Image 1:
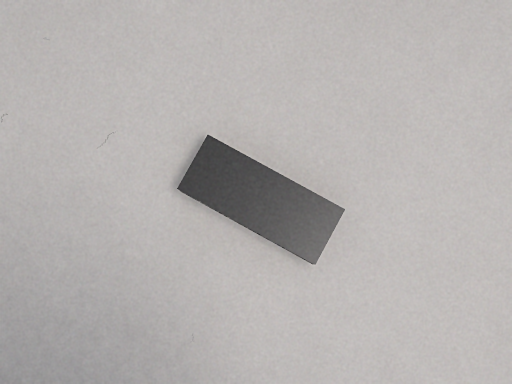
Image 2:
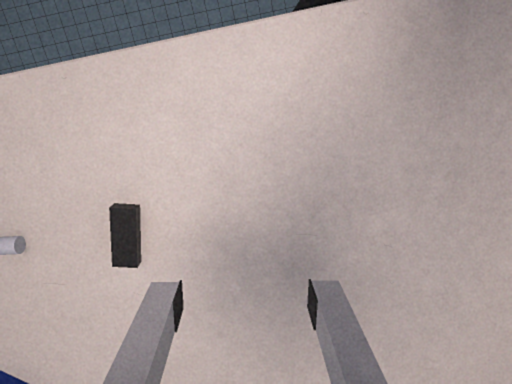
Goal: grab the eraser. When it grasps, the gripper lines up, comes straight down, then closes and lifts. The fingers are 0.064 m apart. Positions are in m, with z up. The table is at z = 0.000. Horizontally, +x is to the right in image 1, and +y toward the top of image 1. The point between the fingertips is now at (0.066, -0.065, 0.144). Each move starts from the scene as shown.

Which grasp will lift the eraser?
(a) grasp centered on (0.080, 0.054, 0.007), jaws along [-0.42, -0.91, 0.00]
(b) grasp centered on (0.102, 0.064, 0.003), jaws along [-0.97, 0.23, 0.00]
(a)
